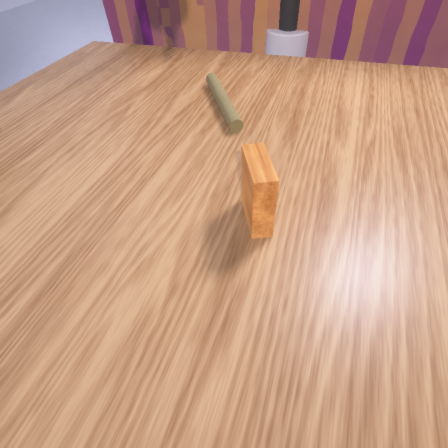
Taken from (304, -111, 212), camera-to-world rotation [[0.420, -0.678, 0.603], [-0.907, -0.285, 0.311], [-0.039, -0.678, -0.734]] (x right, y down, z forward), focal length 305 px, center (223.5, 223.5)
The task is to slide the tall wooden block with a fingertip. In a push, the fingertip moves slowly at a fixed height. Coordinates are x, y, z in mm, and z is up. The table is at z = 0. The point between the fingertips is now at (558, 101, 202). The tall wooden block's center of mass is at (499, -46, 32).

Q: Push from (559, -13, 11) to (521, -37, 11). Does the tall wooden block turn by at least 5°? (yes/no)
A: no
